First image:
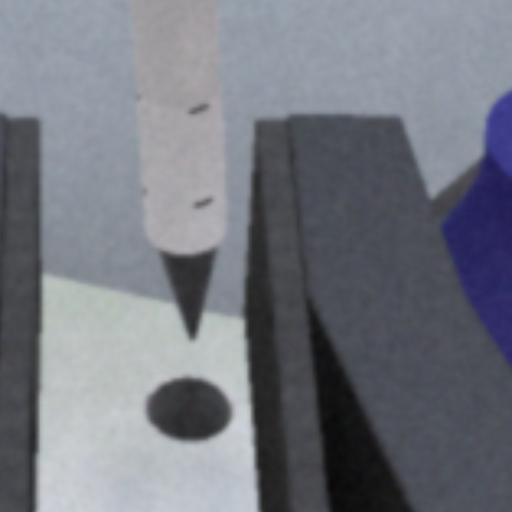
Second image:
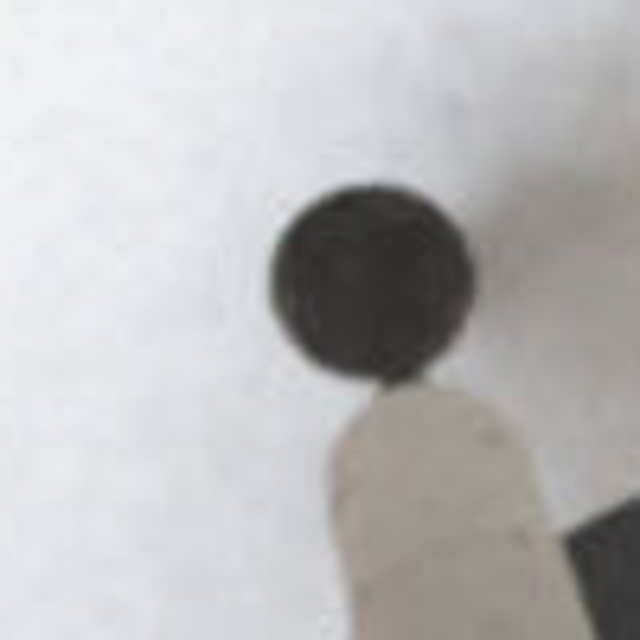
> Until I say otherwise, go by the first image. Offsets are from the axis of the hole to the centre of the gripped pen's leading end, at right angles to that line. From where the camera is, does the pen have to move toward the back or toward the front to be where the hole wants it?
front

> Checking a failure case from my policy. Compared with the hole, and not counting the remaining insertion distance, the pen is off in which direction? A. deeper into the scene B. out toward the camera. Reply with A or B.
A

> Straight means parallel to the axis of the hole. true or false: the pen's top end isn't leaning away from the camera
false

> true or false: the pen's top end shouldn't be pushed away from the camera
true

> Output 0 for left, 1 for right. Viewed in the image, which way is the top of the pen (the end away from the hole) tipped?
0

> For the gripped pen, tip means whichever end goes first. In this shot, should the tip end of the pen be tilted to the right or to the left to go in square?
It should be tilted to the left.
